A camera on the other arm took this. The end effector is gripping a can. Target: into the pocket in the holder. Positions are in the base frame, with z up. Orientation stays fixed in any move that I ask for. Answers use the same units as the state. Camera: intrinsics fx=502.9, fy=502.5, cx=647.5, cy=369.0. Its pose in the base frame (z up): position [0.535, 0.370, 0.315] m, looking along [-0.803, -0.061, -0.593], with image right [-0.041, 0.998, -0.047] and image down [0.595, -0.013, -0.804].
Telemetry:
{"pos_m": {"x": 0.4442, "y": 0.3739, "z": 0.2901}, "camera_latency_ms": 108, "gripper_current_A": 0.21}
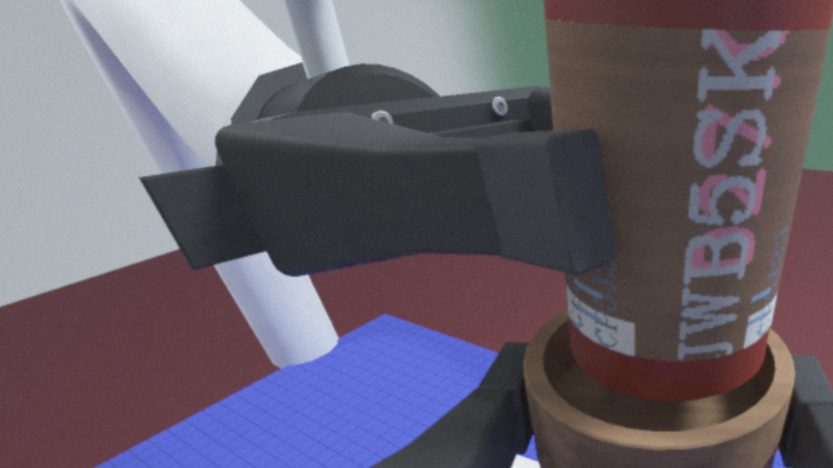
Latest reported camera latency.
108 ms

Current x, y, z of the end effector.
{"x": 0.4442, "y": 0.3739, "z": 0.2901}

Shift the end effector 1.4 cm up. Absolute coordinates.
{"x": 0.4442, "y": 0.3739, "z": 0.3041}
